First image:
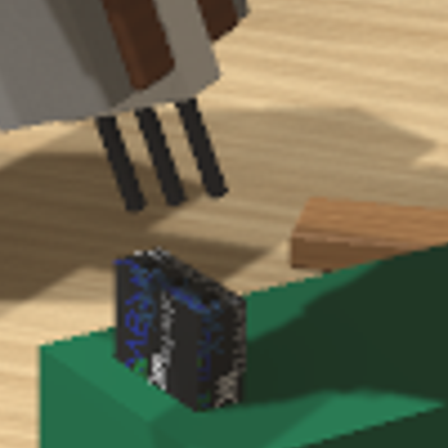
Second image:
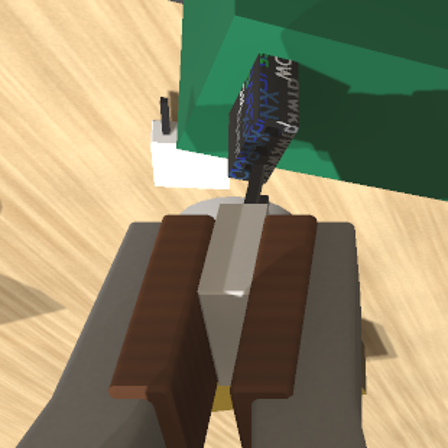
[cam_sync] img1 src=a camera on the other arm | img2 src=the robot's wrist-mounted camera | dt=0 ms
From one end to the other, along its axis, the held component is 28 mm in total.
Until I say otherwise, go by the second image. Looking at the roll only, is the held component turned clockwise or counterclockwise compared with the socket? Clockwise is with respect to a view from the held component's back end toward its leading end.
Counterclockwise
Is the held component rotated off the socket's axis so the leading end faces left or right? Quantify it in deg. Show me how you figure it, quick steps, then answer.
Leading end at [263, 199]
20 mm back along its center line: [242, 297]
If it were straight, that would be at [262, 329]
The difference has a component of 19.6 px left
At about 7.89 px/mm, that's 19.6 / 7.89 = 2.5 mm
Its back end leans asin(2.5 / 20) = 7° that way, so its leading end points right
Answer: Right, 7°
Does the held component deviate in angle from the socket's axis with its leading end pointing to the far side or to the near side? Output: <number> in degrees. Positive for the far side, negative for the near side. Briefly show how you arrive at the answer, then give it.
If it were straight, the held component would be seen about 59° from end-on
It's seen about 39° from end-on
Its back end leans 59 - 39 = 20° to the near side, so its leading end points to the far side
Answer: 20
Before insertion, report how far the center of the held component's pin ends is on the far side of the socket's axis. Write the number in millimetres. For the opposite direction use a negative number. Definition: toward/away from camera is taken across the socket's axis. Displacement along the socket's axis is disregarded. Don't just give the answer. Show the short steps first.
The second image: leading end at [263, 199], socket at [262, 152]
The first image: leading end at [177, 202], socket at [179, 279]
Let g be the gap along the axis, d the offset away from the second image's camera, and s the offset to the right in the second image
s ≈ 0.2 mm
In the second image it looks 6.4 mm out along the axis: 0.83 g + 0.56 d = 6.4
In the first image it looks 7.7 mm out along the axis: 0.92 g - 0.25 d + 0.31 s = 7.7
Solving: g = 8.1 mm, d = -0.6 mm
Answer: -0.6
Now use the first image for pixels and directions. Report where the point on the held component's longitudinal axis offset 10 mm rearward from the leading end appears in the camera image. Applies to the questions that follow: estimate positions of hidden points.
[144, 111]
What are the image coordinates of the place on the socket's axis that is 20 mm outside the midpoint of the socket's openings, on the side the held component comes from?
[183, 93]
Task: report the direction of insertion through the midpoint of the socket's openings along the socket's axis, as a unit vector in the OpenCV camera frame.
[0.00, 0.91, 0.41]
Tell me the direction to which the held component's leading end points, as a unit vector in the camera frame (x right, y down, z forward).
[0.34, 0.91, 0.25]
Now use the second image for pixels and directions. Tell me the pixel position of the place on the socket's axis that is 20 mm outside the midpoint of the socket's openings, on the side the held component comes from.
[261, 276]
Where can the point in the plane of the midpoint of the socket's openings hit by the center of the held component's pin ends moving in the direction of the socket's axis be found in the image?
[263, 150]
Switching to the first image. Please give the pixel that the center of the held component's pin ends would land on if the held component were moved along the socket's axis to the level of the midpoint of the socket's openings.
[176, 277]
